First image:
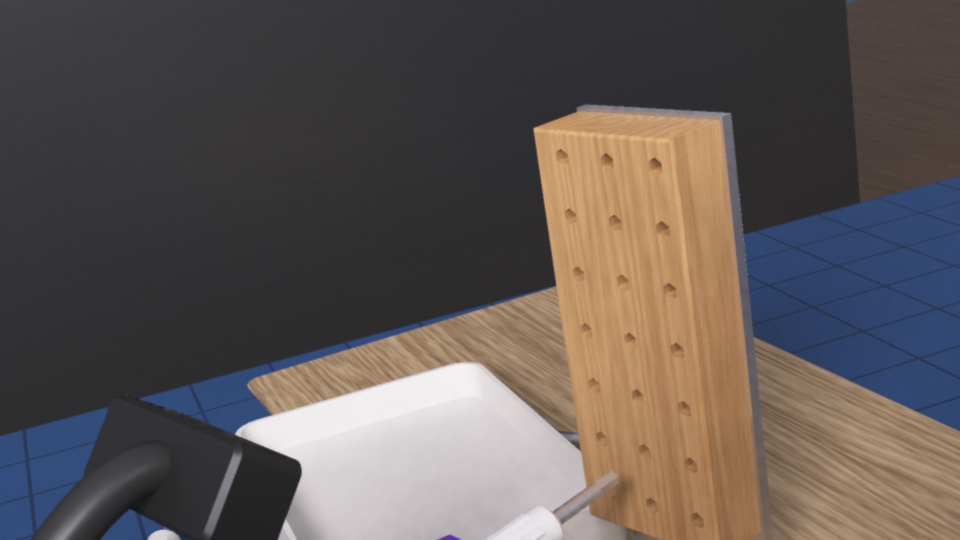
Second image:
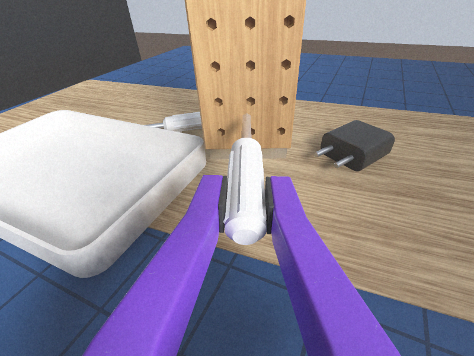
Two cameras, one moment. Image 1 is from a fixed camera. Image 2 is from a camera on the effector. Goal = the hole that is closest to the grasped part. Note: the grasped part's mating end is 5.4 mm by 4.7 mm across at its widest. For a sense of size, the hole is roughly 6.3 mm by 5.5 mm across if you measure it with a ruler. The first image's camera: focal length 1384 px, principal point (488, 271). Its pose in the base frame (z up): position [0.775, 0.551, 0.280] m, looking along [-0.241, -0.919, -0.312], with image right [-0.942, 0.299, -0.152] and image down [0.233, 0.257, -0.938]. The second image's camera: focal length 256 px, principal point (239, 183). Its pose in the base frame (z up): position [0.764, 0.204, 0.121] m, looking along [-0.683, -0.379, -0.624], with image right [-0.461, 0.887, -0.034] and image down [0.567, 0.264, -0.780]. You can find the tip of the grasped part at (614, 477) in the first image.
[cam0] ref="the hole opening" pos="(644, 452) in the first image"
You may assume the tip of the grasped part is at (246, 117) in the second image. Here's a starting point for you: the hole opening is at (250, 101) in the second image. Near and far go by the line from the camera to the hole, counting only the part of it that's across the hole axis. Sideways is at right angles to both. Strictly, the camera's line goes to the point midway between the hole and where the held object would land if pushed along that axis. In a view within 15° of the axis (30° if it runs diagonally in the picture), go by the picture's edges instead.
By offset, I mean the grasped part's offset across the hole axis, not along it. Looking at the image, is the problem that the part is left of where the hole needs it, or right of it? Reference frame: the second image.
It's left of it.

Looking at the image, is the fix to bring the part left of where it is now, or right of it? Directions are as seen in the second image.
The fix is to bring it right.

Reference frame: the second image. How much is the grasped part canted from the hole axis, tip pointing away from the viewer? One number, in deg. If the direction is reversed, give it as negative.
-3.4

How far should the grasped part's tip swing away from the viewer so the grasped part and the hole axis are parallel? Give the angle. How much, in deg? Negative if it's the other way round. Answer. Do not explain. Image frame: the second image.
3.4

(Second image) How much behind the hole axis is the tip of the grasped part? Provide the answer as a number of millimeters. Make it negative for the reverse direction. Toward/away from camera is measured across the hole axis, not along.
4.1
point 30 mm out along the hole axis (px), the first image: (587, 487)
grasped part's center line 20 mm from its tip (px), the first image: (576, 504)
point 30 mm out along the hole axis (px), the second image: (250, 122)
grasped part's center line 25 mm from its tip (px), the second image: (246, 139)
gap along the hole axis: 14.2 mm
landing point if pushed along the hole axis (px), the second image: (246, 107)
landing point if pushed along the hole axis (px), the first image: (640, 460)
